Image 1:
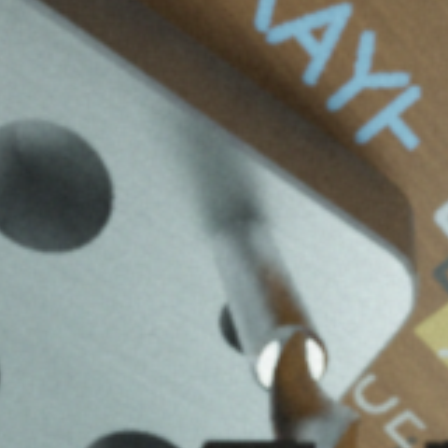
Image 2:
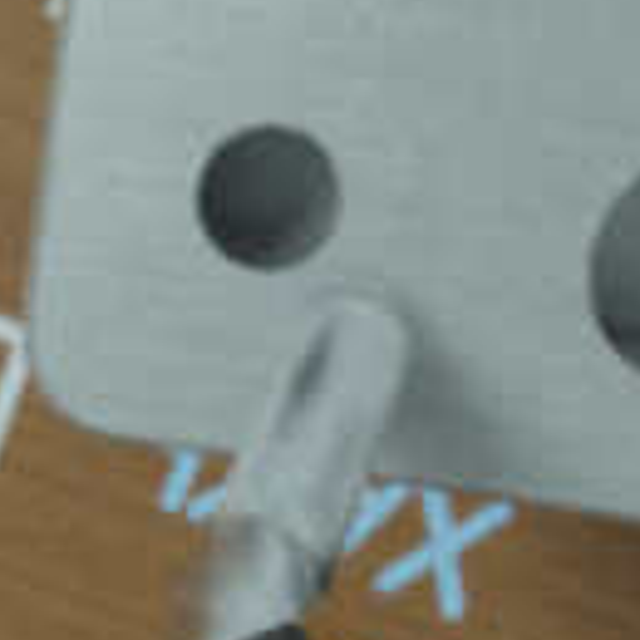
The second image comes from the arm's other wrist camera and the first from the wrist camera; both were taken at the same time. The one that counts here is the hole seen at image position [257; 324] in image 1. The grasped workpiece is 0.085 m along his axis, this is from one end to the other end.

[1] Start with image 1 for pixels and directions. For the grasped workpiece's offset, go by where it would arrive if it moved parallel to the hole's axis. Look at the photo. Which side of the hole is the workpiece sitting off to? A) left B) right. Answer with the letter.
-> A
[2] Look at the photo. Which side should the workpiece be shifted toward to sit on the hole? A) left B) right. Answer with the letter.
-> B
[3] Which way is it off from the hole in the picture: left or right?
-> Left
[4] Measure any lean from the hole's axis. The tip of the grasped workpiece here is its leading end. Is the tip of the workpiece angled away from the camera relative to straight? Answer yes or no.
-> yes
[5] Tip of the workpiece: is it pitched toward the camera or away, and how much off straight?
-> Away, 6°
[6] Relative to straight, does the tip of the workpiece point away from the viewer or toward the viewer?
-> away
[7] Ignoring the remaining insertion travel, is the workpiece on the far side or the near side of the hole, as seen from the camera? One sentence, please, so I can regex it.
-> It is on the near side.
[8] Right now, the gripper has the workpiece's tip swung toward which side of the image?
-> Left
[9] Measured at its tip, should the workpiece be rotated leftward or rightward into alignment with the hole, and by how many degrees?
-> Rightward, 14°
